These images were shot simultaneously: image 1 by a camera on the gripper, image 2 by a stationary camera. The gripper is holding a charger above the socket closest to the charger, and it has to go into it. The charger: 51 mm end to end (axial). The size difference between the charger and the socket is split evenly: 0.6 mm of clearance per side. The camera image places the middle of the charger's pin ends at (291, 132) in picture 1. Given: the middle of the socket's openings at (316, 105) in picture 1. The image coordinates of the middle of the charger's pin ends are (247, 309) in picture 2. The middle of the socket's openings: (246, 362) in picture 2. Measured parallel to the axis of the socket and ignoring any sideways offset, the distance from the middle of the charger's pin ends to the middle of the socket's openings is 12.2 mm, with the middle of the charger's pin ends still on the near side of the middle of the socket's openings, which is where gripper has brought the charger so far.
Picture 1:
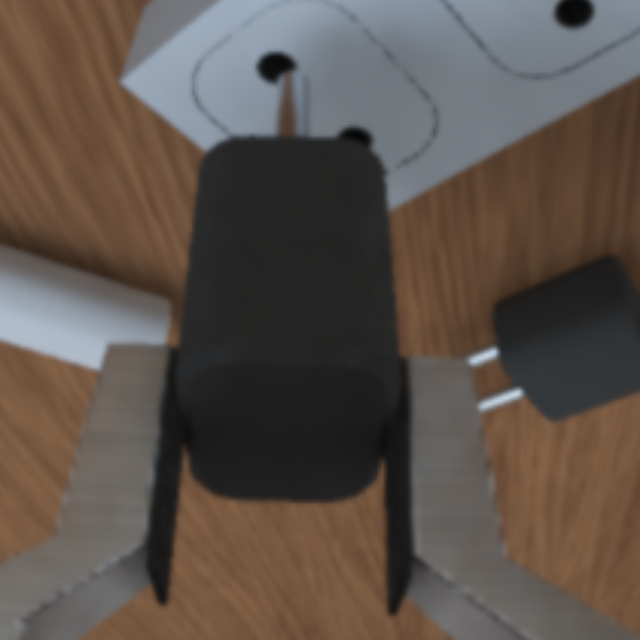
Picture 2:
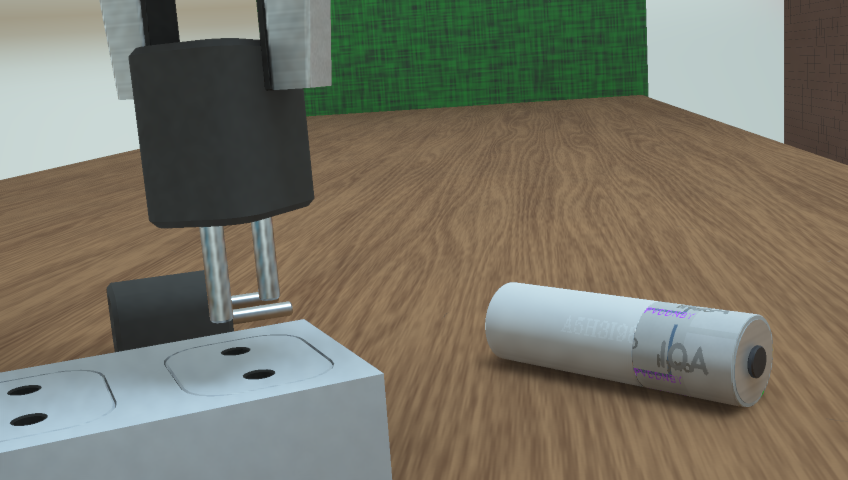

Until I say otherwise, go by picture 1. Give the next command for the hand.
Turn the charger 43° counterclockwise, as seen from its rear end. Move the charger 4 mm right and 4 mm to the far side. Then guide it straight in.
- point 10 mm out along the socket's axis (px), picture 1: (315, 145)
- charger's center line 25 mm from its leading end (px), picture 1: (289, 261)
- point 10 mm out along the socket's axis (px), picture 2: (241, 314)
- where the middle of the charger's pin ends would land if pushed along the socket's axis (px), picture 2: (253, 369)
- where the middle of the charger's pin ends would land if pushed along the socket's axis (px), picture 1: (294, 84)
